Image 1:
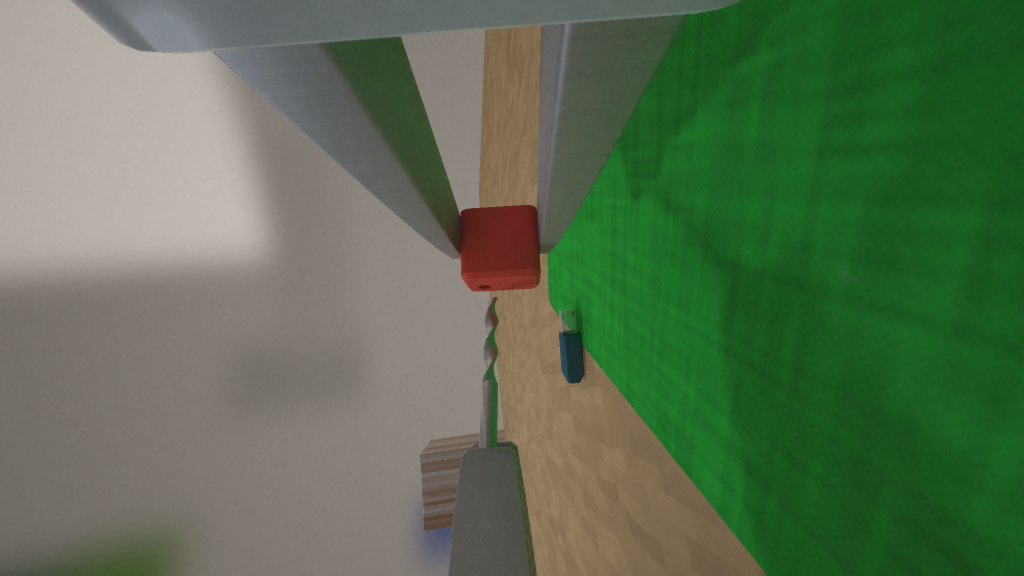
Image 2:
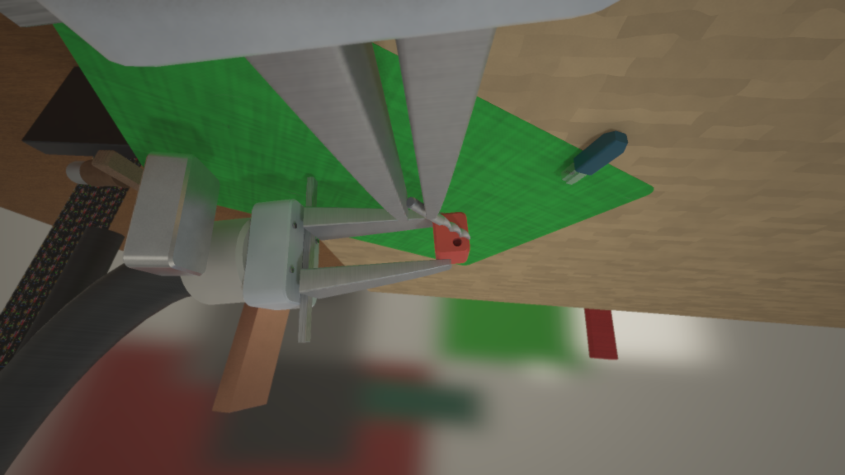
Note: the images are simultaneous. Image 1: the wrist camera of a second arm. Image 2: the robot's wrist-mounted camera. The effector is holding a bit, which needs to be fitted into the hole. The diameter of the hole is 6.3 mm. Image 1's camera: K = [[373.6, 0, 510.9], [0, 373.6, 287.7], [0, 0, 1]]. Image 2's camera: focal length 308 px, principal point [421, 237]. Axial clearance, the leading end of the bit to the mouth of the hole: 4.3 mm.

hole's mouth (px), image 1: [485, 287]
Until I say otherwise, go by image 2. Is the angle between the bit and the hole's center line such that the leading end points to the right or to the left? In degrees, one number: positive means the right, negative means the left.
26
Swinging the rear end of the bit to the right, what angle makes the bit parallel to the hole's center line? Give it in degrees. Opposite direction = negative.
26
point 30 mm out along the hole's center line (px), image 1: [487, 358]
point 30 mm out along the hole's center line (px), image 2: [459, 227]
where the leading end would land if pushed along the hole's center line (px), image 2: [466, 238]
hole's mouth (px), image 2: [457, 241]
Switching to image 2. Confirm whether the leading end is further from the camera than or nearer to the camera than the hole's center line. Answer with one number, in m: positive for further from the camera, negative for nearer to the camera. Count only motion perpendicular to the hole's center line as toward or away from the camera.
0.004
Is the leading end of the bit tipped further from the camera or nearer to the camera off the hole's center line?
further
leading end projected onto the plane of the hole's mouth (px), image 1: [491, 291]
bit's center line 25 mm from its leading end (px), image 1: [490, 348]
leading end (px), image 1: [492, 300]
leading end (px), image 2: [467, 236]
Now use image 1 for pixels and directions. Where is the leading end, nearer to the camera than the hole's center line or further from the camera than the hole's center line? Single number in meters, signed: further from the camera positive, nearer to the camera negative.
0.007
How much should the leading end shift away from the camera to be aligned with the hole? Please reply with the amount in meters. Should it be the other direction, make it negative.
-0.007
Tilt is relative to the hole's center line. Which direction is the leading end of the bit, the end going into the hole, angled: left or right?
right
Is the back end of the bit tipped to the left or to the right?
left
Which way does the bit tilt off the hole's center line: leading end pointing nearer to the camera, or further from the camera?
further
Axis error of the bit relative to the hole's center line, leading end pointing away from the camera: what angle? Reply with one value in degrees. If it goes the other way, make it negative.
27
